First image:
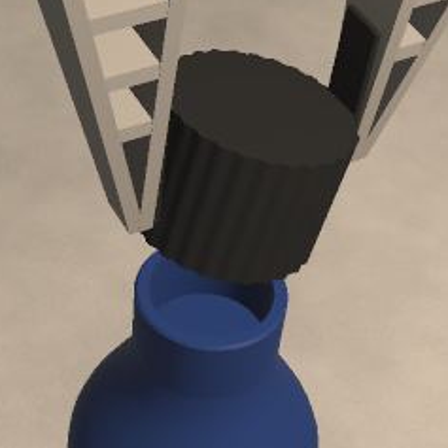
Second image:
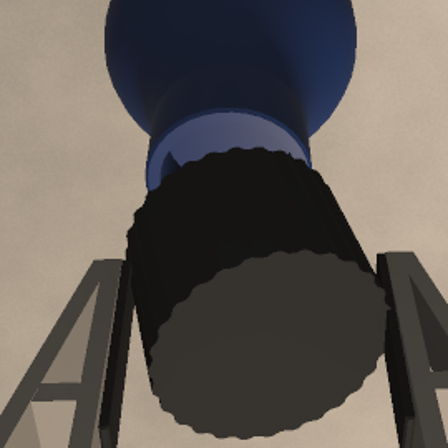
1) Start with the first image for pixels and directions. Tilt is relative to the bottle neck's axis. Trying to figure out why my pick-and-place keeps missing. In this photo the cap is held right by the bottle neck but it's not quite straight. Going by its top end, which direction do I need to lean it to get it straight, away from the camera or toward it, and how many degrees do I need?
Toward the camera, 8.1°

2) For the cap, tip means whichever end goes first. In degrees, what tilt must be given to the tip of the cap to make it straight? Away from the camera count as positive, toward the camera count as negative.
+8.1°

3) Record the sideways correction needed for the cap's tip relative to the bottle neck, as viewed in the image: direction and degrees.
Right, 10.3°

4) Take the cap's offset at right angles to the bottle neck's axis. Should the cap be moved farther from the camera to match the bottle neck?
No

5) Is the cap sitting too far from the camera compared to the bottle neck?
Yes
